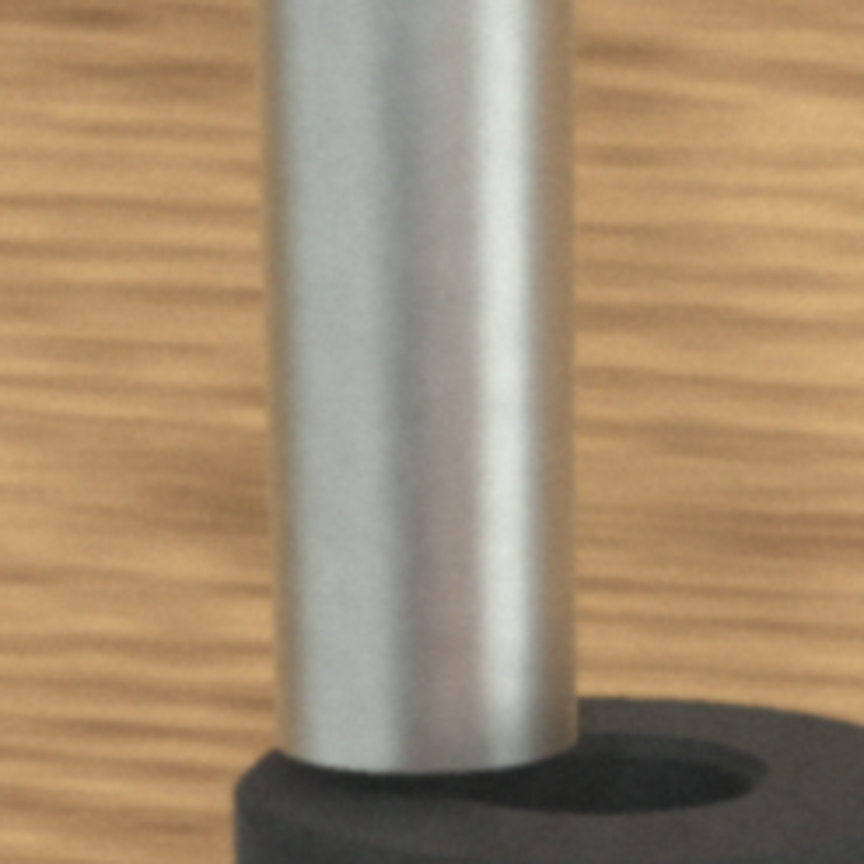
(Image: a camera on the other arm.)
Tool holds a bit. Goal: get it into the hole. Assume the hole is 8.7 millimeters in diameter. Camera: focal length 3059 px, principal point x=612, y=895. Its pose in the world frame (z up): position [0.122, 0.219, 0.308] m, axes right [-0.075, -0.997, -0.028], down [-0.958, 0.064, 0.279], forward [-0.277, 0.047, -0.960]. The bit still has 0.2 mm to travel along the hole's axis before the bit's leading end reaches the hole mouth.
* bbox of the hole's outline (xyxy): [445, 736, 753, 809]
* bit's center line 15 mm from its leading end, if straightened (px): x=417, y=222
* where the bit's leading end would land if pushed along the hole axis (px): x=426, y=773
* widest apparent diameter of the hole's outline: 308 px
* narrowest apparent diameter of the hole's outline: 73 px

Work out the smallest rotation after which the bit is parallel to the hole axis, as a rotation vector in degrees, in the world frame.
[0, 0, 0]

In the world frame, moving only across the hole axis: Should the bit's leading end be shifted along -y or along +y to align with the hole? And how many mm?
-y, 4.8 mm
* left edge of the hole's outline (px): x=444, y=772

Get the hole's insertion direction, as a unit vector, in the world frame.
[-1.00, 0.08, 0.00]
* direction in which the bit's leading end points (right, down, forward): [0.00, 0.96, 0.27]

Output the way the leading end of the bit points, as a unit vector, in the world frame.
[-1.00, 0.07, 0.01]
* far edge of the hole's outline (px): x=594, y=736
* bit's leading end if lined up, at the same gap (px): x=599, y=765
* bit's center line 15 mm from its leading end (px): x=418, y=221
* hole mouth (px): x=599, y=771
